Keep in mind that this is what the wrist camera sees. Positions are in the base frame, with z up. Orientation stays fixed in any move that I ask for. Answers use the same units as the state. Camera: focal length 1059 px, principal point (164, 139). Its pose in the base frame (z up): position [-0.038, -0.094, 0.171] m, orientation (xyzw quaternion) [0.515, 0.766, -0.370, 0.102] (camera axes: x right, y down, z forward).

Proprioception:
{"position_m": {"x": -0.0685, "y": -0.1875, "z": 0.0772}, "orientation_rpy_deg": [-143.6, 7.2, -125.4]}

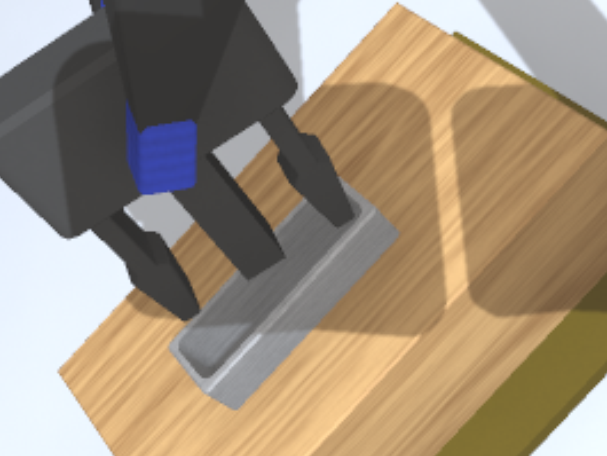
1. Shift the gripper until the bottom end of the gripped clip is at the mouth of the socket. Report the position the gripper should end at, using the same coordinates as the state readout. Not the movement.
{"x": -0.0658, "y": -0.1860, "z": 0.0746}

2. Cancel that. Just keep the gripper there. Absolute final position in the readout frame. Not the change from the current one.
{"x": -0.0685, "y": -0.1875, "z": 0.0772}
